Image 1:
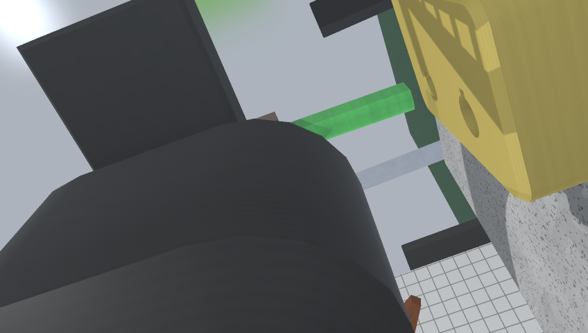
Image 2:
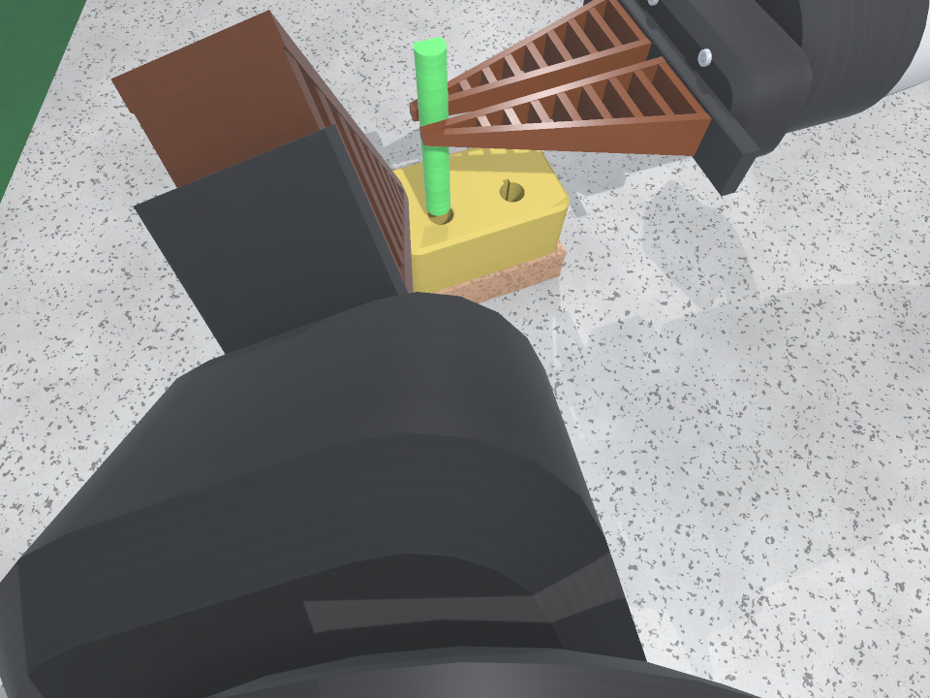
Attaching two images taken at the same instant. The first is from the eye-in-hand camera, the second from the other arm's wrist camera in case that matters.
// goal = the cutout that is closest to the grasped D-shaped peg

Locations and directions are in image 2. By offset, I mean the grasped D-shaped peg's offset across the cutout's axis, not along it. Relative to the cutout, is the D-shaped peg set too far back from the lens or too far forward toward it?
Too far forward toward the lens, 1 mm.

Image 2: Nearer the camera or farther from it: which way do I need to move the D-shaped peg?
Farther from it.

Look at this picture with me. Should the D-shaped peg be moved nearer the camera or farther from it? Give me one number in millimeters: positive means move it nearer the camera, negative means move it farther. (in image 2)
-1 mm

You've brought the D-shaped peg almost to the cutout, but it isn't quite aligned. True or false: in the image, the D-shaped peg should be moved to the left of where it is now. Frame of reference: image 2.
False

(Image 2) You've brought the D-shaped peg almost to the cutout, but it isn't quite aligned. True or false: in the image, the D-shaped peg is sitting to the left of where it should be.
True

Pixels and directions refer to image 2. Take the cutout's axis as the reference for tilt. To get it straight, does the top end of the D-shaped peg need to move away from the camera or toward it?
Toward
